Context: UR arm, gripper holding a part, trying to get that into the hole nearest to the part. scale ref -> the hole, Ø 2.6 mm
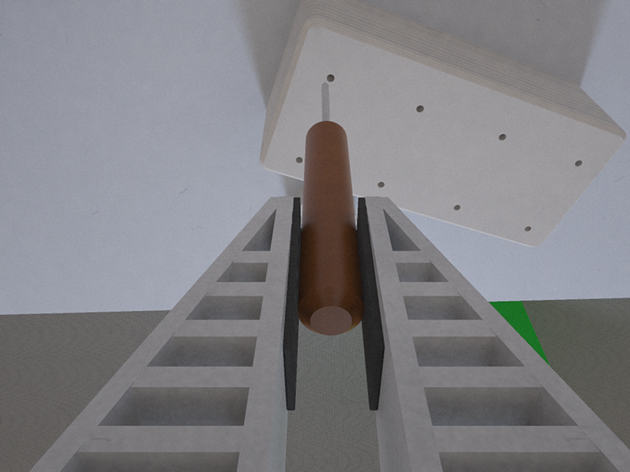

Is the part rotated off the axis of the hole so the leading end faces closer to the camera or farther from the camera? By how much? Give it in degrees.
farther, 3°
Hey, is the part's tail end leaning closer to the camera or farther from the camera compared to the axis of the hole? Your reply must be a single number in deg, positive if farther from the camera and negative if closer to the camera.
-3
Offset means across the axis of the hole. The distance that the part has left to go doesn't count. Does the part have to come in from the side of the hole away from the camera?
No
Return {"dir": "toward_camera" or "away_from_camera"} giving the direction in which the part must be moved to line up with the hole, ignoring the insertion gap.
{"dir": "away_from_camera"}
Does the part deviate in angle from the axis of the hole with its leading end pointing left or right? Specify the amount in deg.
right, 1°
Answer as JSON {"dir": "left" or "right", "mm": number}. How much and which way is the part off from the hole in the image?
{"dir": "left", "mm": 2}
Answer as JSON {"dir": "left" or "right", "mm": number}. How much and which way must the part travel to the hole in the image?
{"dir": "right", "mm": 2}
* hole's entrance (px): (330, 78)
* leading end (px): (324, 82)
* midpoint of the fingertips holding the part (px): (328, 226)
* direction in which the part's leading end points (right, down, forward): [0.00, -0.59, 0.81]
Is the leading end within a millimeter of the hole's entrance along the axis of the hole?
no
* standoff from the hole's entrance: 7 mm
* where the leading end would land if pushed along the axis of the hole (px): (324, 74)
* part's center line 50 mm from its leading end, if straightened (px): (330, 167)
